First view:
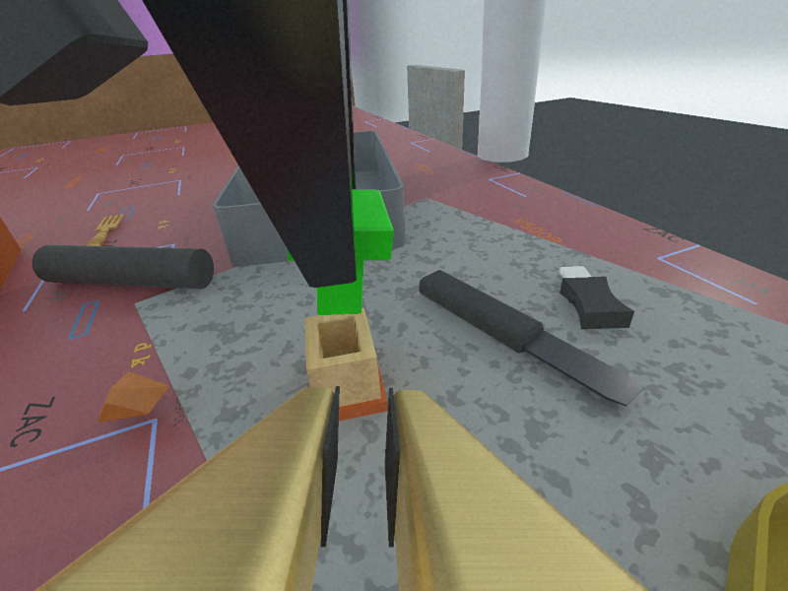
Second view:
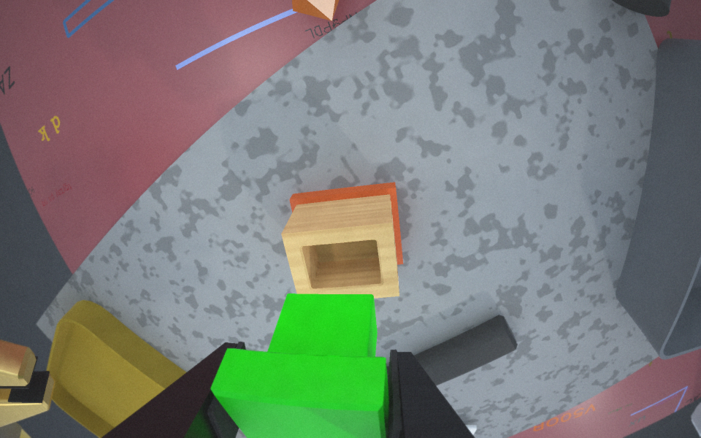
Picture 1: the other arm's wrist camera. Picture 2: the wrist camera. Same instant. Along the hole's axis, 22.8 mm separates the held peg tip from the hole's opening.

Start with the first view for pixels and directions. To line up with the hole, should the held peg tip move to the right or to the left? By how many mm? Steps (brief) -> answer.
Leading end at (338, 297), hole at (338, 336)
Gap along the axis ≈ 22.8 mm
Pushed straight in, it lands at (344, 336)
Its miss has a component of 6.5 px to the right
Scale that way ≈ 2.09 px/mm
Offset = 6.5 / 2.09 = 3.1 mm
Answer: Left, 3.1 mm

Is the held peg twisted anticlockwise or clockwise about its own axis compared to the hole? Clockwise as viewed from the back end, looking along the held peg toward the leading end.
Clockwise

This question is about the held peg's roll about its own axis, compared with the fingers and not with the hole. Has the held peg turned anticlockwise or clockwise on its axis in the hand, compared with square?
Anticlockwise

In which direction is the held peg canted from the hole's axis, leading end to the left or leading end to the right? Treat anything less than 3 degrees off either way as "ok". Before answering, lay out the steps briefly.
Leading end at (338, 297)
10 mm back along its center line: (338, 278)
If it were straight, that would be at (335, 278)
The difference has a component of 2.9 px to the right
At about 2.31 px/mm, that's 2.9 / 2.31 = 1.3 mm
Its back end leans asin(1.3 / 10) = 7° that way, so its leading end points to the left
Answer: Left

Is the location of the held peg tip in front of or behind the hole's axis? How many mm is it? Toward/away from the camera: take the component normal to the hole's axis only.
In front, 1.2 mm

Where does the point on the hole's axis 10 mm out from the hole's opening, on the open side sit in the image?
(335, 319)

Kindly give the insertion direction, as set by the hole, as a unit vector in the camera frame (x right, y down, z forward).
[0.06, 0.83, 0.55]

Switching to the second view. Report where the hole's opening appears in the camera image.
(342, 266)

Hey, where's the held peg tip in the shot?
(333, 313)

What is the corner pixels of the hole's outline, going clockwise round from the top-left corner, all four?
(301, 247), (376, 240), (381, 284), (311, 289)

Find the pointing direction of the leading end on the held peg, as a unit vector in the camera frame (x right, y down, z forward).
[0.11, -0.54, 0.84]

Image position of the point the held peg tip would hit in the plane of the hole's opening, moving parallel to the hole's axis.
(340, 273)
